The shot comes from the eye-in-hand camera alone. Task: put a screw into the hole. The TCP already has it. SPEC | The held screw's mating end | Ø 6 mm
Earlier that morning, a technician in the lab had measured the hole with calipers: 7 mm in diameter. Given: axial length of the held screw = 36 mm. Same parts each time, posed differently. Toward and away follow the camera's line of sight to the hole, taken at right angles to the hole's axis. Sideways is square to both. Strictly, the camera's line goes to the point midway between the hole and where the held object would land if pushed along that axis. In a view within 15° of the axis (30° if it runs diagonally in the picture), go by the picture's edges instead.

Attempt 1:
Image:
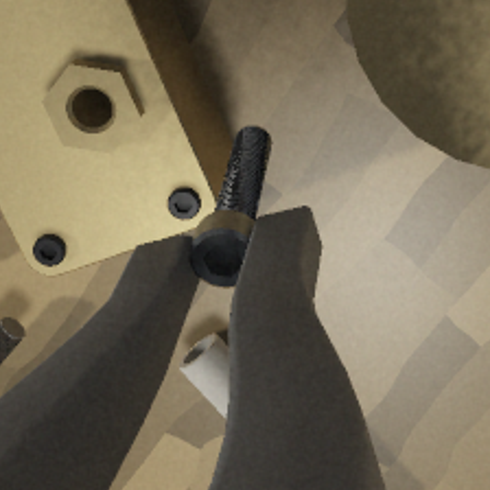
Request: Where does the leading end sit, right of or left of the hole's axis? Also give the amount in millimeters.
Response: 25.2 mm right

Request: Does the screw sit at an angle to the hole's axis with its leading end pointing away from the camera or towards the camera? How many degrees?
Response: 6 degrees towards
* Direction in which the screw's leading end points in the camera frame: [0.02, -0.45, 0.89]

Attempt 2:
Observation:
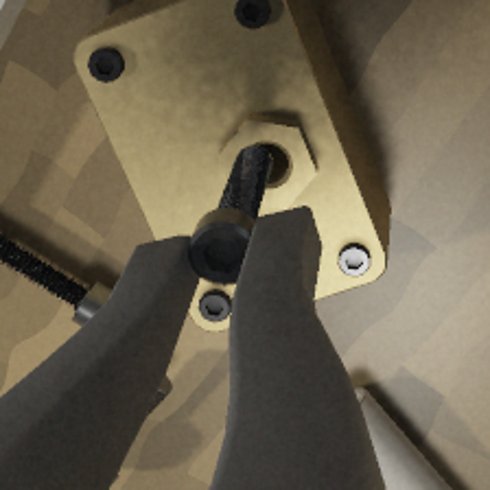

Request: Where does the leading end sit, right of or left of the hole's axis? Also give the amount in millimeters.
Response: 2.1 mm left

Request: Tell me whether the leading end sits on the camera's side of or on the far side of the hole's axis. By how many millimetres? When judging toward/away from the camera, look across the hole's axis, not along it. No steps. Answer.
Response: 3.3 mm to the camera's side

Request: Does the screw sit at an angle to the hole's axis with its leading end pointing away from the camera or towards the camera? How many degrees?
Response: 1 degree towards
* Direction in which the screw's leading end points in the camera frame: [0.02, -0.34, 0.94]

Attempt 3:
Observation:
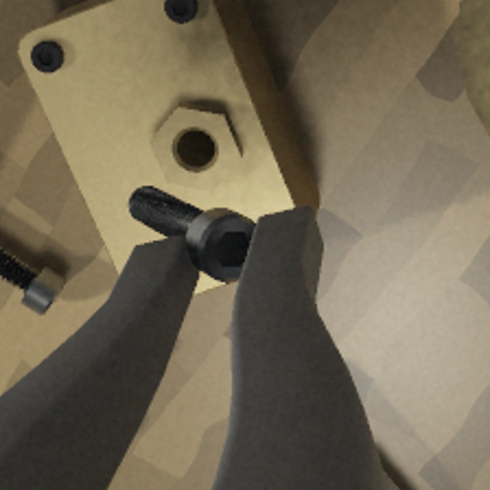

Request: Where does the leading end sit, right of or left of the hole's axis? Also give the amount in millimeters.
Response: 2.2 mm left

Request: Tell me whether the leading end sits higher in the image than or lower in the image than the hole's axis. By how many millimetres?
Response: 0.0 mm

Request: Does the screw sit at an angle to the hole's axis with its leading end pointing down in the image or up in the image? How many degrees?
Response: 6 degrees down
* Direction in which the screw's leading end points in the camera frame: [-0.48, -0.13, 0.86]
